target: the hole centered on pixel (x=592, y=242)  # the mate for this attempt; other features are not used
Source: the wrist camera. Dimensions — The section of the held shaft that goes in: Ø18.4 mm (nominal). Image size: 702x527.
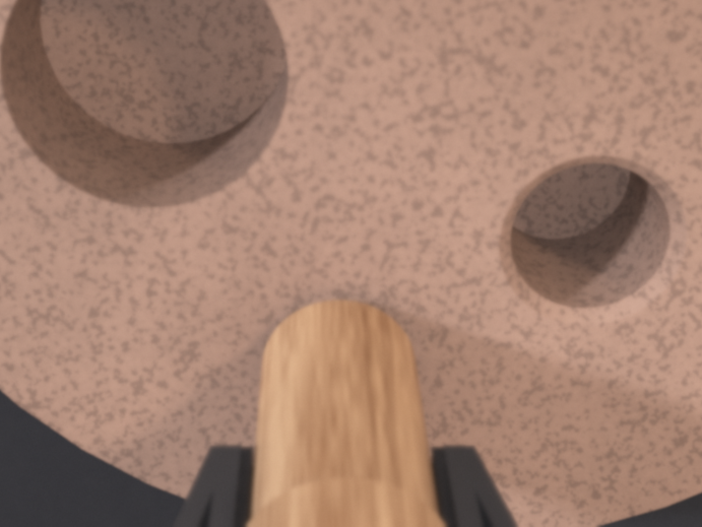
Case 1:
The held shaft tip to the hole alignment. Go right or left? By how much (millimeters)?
32.3 mm right
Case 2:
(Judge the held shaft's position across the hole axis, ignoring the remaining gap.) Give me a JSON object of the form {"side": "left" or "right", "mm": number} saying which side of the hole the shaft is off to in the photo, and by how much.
{"side": "left", "mm": 32.3}
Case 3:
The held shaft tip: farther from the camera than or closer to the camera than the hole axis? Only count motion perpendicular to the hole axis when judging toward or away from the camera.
Farther
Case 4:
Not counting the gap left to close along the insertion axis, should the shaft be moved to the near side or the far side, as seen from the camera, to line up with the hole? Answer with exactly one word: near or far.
near
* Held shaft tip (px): [338, 368]
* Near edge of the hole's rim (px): [578, 170]
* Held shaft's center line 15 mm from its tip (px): [341, 441]
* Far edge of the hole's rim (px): [606, 311]
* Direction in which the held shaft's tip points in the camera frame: [0.00, -0.35, 0.94]
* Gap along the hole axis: 1.3 mm
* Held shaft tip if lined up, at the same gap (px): [595, 247]
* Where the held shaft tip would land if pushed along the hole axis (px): [338, 362]
